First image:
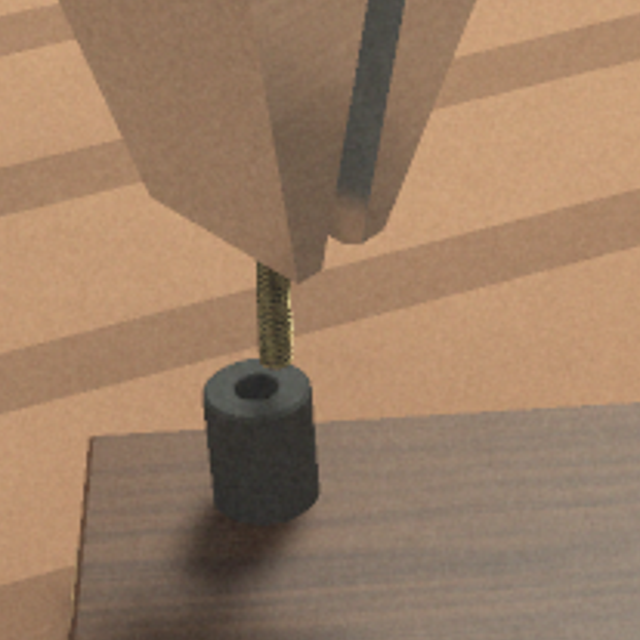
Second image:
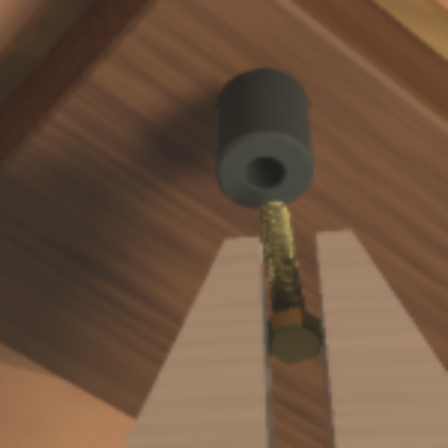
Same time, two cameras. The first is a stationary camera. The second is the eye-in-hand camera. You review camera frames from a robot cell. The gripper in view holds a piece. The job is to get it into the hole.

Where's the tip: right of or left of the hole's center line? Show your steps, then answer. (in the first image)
Tip at (275, 361), hole at (256, 386)
Gap along the axis ≈ 3.4 mm
Pushed straight in, it lands at (278, 393)
Its miss has a component of 21.5 px right
Scale that way ≈ 11.33 px/mm
Offset = 21.5 / 11.33 = 1.9 mm
Answer: Right

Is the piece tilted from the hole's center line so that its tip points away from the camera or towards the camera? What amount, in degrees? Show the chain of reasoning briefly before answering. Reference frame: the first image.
Tip at (275, 361)
10 mm back along its center line: (272, 260)
If it were straight, that would be at (266, 264)
The difference has a component of 3.0 px away from the camera
At about 6.35 px/mm, that's 3.0 / 6.35 = 0.5 mm
Its rear end leans asin(0.5 / 10) = 3° that way, so its tip points towards the camera
Answer: 3° towards

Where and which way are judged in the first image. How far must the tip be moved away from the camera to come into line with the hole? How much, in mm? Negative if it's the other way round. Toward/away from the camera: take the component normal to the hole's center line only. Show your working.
The first image: tip at (275, 361), hole at (256, 386)
The second image: tip at (272, 212), hole at (264, 173)
Let g be the gap along the axis, d the offset away from the first image's camera, and s the offset to the right in the first image
s ≈ 1.9 mm
In the first image it looks 2.1 mm out along the axis: 0.82 g + 0.57 d = 2.1
In the second image it looks 3.8 mm out along the axis: 0.6 g - 0.6 d + 0.53 s = 3.8
Solving: g = 3.4 mm, d = -1.2 mm
Answer: 1.2
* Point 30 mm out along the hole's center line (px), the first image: (226, 84)
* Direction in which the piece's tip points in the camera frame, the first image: [0.02, 0.80, 0.60]
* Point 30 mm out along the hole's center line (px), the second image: (274, 393)
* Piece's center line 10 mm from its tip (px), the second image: (283, 278)
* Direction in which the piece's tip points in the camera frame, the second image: [0.00, -0.68, 0.73]
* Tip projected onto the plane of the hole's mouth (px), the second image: (271, 191)
